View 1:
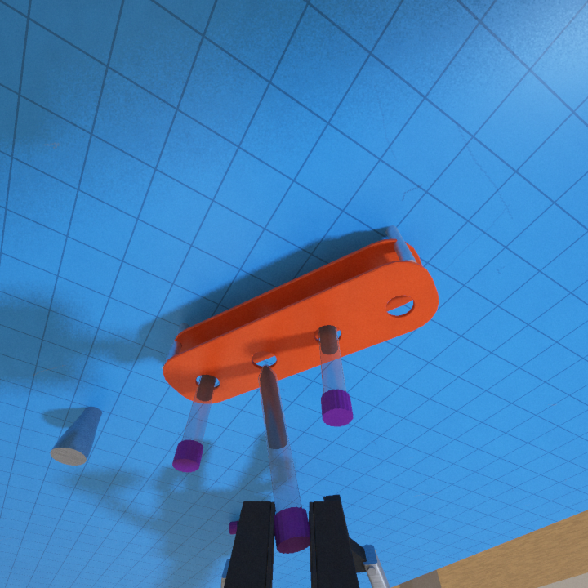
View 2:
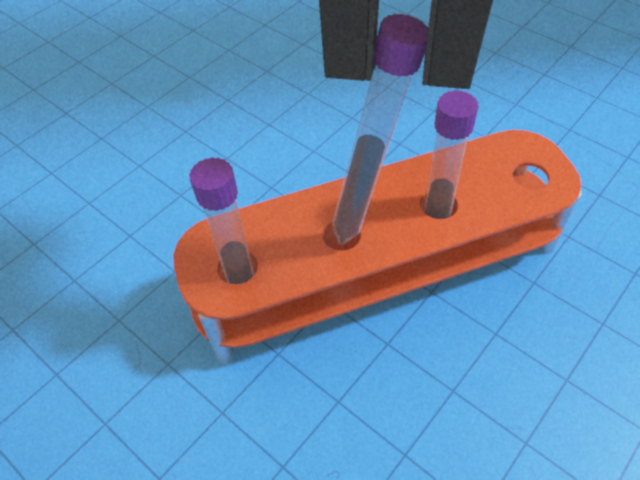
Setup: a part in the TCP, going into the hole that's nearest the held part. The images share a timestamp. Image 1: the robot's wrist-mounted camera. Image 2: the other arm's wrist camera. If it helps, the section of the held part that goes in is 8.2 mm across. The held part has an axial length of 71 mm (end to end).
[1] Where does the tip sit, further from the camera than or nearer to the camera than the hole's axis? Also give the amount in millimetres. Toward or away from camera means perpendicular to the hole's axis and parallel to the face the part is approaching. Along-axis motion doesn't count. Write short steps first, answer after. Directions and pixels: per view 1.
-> View 1: tip at (265, 365), hole at (264, 360)
View 2: tip at (341, 241), hole at (341, 234)
Let g be the gap along the axis, d the offset away from view 1's camera, and s the offset to the right in view 1
s ≈ 0.8 mm
In view 1 it looks 2.1 mm out along the axis: 0.73 g + 0.68 d = 2.1
In view 2 it looks -2.1 mm out along the axis: 0.59 g - 0.78 d - 0.22 s = -2.1
Solving: g = 0.3 mm, d = 2.7 mm
Answer: 2.7 mm further

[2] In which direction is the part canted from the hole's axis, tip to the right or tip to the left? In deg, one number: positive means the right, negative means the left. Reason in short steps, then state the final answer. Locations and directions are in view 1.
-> Tip at (265, 365)
50 mm back along its center line: (282, 471)
If it were straight, that would be at (255, 478)
The difference has a component of 26.6 px to the right
At about 2.99 px/mm, that's 26.6 / 2.99 = 8.9 mm
Its rear end leans asin(8.9 / 50) = 10° that way, so its tip points to the left
Answer: -10
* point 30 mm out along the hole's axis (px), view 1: (258, 419)
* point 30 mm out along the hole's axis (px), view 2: (339, 164)
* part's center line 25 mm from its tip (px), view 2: (358, 184)
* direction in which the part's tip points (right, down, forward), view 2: [-0.16, 0.59, 0.79]
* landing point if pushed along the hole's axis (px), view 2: (341, 242)
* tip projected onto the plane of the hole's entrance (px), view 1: (265, 364)

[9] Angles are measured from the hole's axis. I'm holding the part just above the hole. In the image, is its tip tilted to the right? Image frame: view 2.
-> No

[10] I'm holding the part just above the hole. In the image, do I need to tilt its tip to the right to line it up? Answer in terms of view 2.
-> Yes
